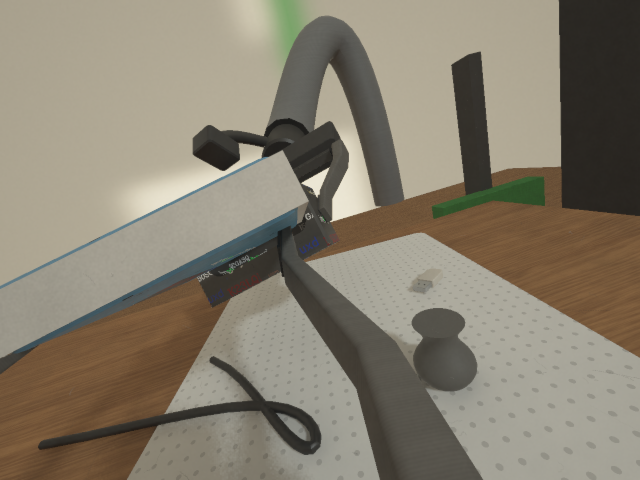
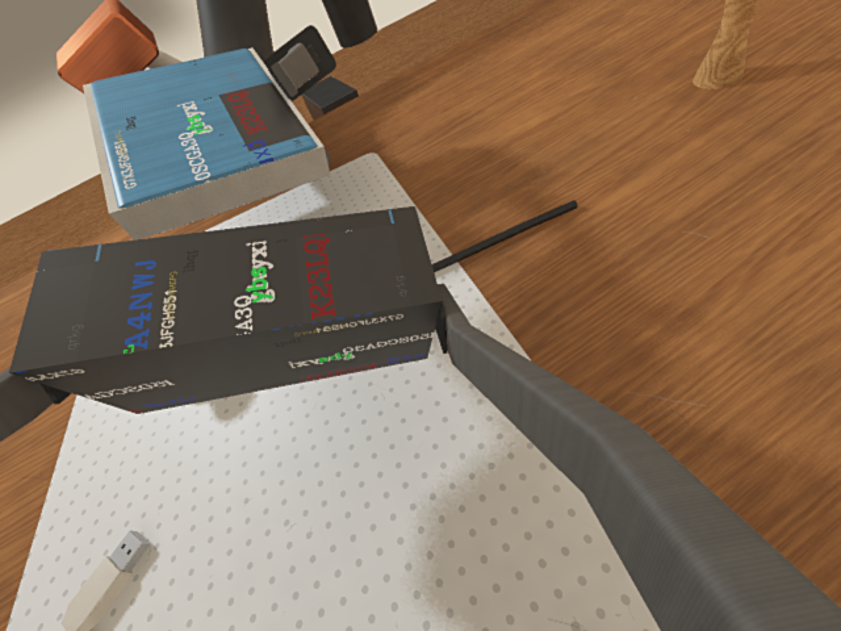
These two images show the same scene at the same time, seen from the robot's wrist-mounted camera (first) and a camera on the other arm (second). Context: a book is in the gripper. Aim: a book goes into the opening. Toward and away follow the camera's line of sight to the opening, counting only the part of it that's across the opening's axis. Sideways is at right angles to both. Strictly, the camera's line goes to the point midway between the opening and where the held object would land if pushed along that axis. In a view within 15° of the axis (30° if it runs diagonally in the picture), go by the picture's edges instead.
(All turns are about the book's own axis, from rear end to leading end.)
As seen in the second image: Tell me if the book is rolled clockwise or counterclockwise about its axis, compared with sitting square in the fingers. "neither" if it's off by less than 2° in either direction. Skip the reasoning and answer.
clockwise
